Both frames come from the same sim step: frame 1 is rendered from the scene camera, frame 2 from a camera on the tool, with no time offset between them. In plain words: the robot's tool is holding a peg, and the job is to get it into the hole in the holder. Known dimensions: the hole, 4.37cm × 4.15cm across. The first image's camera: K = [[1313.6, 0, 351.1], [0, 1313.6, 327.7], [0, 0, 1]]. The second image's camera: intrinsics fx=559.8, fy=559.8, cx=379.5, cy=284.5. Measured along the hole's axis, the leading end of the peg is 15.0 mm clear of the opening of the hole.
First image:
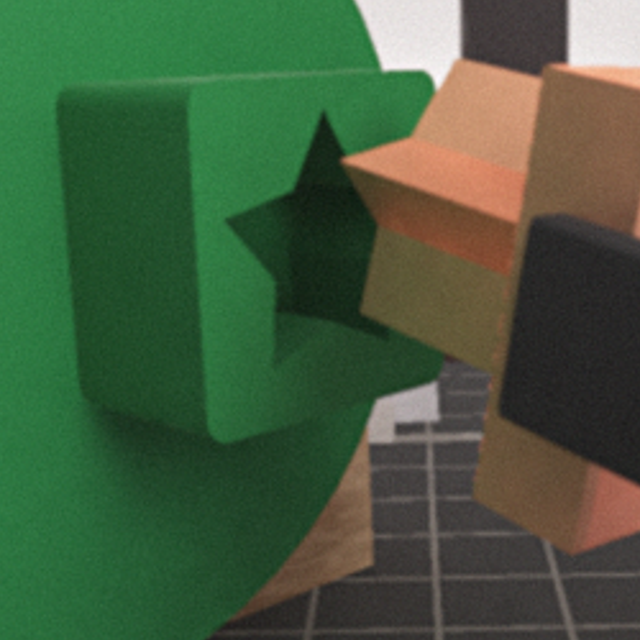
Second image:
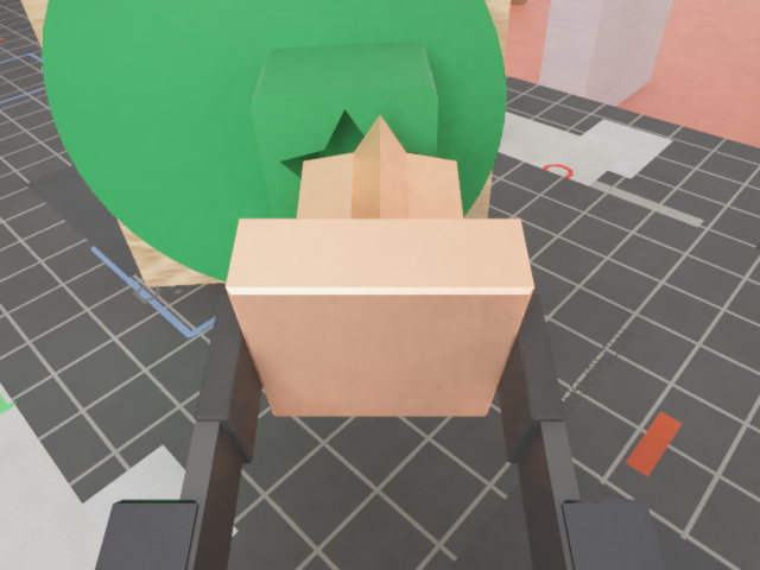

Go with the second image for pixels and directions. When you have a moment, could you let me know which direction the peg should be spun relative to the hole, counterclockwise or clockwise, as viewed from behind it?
Counterclockwise
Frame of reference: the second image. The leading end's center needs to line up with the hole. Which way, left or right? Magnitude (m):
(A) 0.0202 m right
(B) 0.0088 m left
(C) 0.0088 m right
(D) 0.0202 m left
B
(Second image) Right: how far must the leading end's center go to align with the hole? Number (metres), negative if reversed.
-0.0088
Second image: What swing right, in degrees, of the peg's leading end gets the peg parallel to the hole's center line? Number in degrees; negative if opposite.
-2
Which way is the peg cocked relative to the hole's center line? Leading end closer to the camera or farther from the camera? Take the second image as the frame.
Closer
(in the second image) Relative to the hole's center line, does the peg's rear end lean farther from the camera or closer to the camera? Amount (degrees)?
Farther, 11 degrees
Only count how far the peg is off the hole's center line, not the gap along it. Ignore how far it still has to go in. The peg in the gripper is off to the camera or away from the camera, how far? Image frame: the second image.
To the camera, 8.7 mm.
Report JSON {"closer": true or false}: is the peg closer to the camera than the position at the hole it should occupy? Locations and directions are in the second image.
{"closer": true}
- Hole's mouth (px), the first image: [329, 247]
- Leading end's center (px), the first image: [430, 195]
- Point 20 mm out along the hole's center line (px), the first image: [415, 257]
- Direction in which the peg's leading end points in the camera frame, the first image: [-0.65, -0.32, 0.69]
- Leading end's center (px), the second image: [380, 177]
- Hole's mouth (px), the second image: [351, 177]
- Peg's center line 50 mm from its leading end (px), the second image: [380, 323]
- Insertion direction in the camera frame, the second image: [-0.04, -0.67, 0.74]
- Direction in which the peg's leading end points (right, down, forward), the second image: [0.00, -0.80, 0.60]
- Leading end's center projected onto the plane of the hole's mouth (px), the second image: [378, 151]
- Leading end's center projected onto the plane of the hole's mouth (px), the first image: [366, 191]
